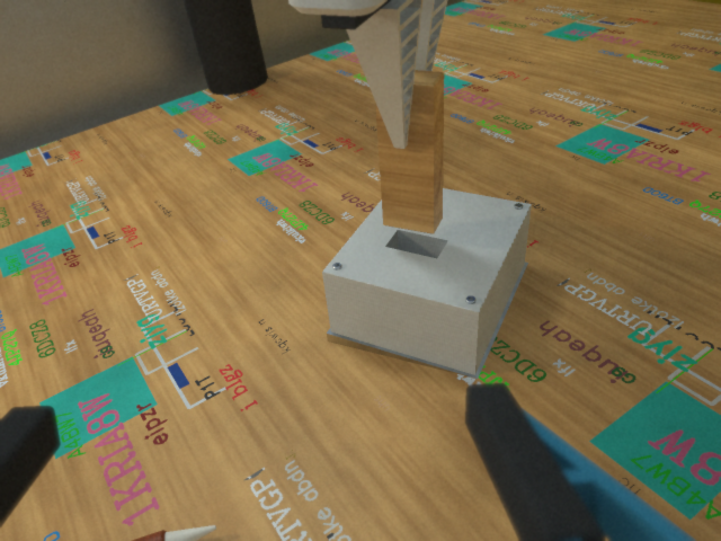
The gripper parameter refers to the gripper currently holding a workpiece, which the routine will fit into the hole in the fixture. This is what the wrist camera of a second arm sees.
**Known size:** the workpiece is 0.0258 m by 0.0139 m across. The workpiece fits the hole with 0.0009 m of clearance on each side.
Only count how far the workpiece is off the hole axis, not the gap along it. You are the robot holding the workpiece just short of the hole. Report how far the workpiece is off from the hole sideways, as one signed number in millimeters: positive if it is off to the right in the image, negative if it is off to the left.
-1.6 mm
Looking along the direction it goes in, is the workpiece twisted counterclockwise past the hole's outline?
Yes.
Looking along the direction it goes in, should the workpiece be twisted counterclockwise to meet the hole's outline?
No.
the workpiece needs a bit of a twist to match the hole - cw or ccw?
cw
